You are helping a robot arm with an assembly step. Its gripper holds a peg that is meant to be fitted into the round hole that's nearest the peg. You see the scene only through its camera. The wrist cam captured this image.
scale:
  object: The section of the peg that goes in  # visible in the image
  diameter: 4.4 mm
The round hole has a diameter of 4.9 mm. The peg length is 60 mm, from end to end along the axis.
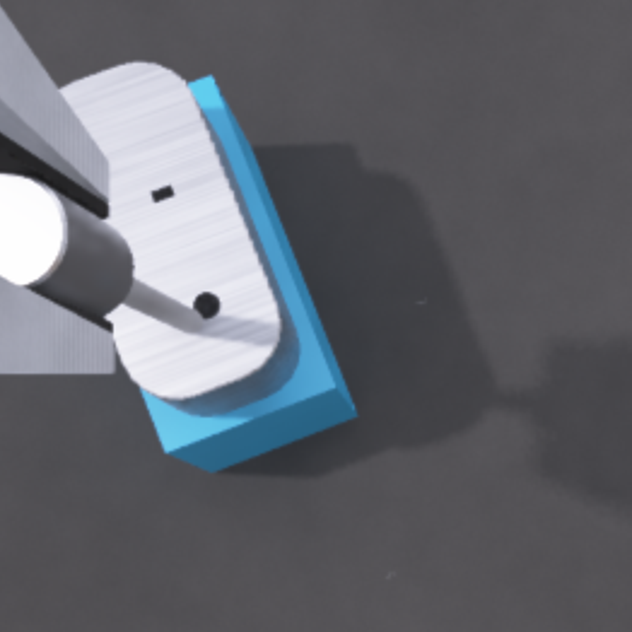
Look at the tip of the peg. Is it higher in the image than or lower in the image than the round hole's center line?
Lower
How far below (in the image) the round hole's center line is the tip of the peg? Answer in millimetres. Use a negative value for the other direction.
+3.0
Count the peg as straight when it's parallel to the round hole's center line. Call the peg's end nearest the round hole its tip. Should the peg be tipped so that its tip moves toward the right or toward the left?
Its tip should move toward the left.
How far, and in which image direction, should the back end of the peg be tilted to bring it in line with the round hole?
3° to the right
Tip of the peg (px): (190, 321)
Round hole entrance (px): (206, 305)
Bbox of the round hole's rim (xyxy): [192, 291, 220, 319]
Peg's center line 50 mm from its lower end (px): (47, 250)
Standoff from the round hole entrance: 0.4 mm
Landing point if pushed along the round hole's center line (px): (191, 322)
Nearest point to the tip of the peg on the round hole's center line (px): (206, 304)
